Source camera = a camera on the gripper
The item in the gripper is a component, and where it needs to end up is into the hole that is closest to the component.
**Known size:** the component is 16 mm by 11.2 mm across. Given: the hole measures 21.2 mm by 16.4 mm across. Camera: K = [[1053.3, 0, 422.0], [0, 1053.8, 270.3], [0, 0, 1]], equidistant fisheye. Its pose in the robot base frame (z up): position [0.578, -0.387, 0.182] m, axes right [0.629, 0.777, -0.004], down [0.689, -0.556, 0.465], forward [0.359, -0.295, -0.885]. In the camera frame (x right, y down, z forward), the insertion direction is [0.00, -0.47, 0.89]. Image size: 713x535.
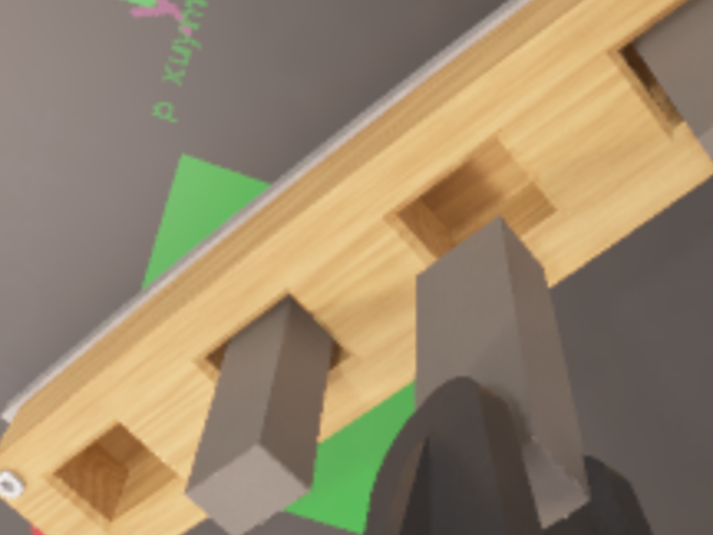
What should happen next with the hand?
Shift the component 2.8 mm closer to the camera. Then guide it straight in.
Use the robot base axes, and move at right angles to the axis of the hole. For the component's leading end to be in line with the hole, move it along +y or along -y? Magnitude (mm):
1.8 mm +y
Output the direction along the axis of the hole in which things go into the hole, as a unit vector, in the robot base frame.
[0.00, 0.00, -1.00]
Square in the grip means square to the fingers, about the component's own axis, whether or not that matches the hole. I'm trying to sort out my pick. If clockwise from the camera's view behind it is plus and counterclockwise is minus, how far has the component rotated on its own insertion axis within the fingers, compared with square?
14°
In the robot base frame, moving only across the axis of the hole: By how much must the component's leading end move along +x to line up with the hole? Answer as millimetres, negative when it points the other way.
-2.2
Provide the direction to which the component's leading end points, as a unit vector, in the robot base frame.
[0.00, -0.01, -1.00]
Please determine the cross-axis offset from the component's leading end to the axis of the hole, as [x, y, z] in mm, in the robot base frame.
[-2.2, 1.8, 0.0]
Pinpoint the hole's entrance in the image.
(477, 216)
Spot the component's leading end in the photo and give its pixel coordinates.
(480, 270)
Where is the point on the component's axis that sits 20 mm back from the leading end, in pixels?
(487, 337)
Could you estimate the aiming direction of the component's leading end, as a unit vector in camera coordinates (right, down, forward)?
[0.00, -0.46, 0.89]
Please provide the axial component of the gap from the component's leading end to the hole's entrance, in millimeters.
13.5
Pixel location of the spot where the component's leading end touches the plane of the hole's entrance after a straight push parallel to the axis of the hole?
(476, 231)
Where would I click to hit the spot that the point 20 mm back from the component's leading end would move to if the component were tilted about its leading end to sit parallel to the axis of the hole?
(486, 338)
